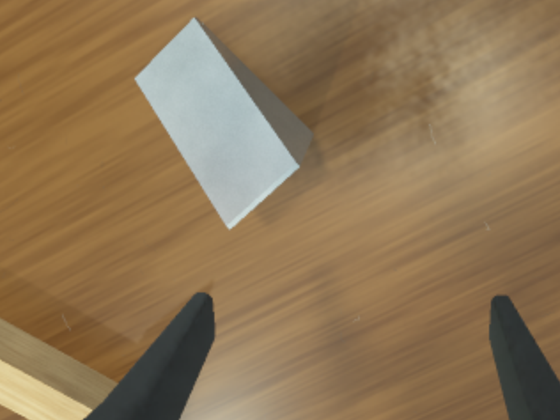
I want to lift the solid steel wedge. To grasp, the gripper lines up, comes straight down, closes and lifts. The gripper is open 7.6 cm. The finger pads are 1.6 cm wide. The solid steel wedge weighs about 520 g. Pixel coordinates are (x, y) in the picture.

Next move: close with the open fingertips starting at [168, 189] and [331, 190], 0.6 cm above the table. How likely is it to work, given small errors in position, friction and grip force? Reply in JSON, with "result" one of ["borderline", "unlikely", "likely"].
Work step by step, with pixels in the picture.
Way in: clear.
The fingers overlap it by 3.5 cm from their tips.
They meet a corner or a slope.
That's too steep for friction to hold.
Answer: {"result": "unlikely"}
